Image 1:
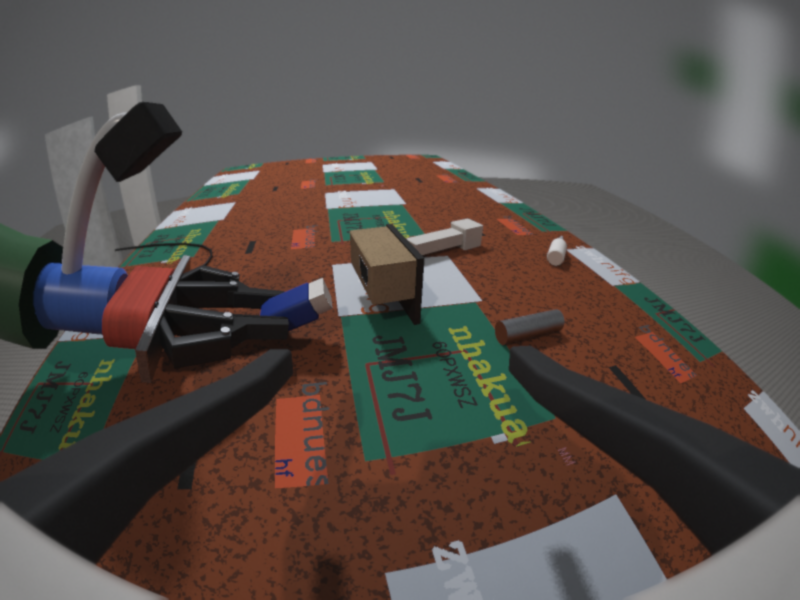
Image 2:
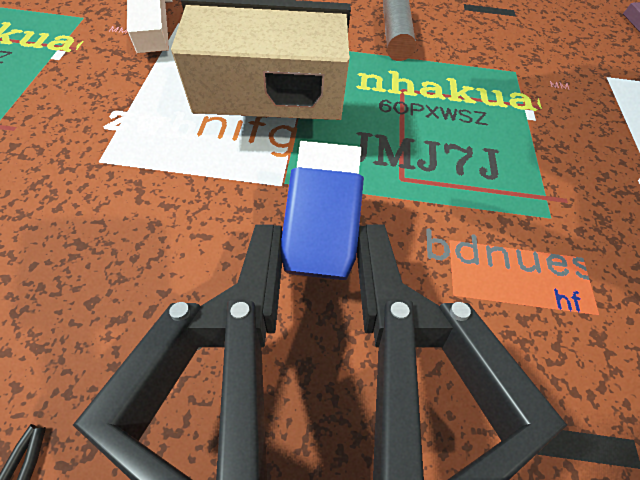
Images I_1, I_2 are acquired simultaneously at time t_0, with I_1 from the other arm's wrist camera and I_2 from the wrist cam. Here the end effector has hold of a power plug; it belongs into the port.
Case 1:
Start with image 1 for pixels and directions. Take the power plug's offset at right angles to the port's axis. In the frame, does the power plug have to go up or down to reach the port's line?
It has to go up in the frame.
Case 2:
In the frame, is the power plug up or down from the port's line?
It's down from the line in the frame.
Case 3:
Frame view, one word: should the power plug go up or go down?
up
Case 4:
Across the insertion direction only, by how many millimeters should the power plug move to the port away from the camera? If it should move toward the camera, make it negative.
+10 mm
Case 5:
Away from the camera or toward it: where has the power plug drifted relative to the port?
Toward it
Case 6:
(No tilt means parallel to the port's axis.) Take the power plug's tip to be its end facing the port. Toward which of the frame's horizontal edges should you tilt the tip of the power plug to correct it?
Toward the bottom edge
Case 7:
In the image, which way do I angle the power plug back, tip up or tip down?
Tip down
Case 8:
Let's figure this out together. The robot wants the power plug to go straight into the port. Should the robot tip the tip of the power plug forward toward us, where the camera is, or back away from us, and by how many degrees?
Back away from us, 15 degrees.
